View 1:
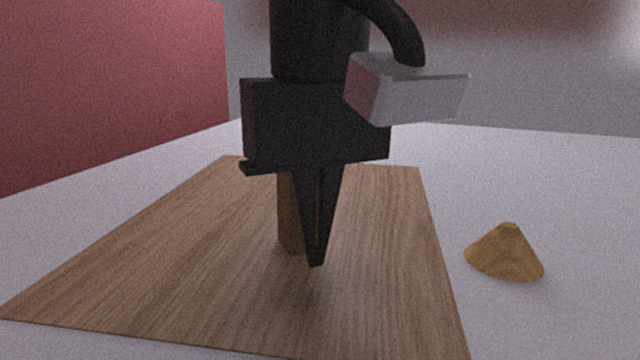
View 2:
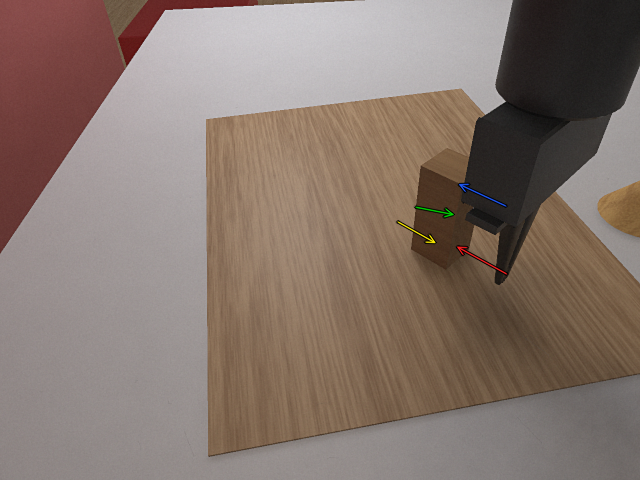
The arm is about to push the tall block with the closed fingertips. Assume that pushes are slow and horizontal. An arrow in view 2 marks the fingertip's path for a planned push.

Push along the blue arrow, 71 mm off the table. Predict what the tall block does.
It starts to tip over.
